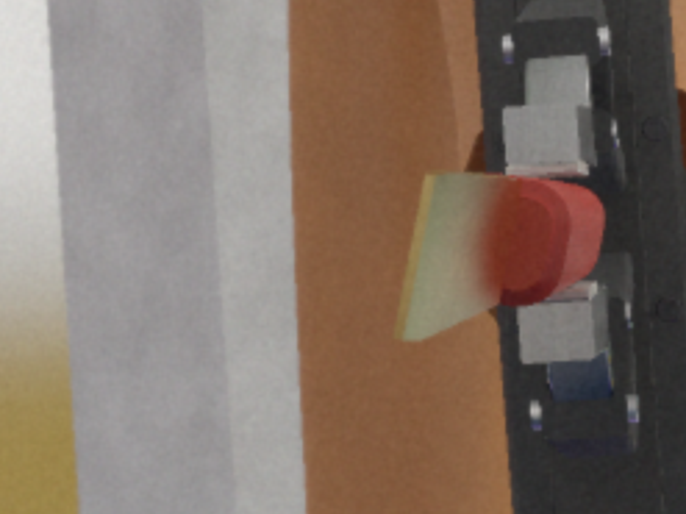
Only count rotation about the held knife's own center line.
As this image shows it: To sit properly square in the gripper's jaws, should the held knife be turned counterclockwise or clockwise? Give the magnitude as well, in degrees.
counterclockwise, 16°
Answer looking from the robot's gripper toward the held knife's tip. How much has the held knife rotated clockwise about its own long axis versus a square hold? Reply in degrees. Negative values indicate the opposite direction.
-16
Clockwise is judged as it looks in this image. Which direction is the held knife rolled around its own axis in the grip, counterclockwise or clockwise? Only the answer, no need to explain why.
clockwise
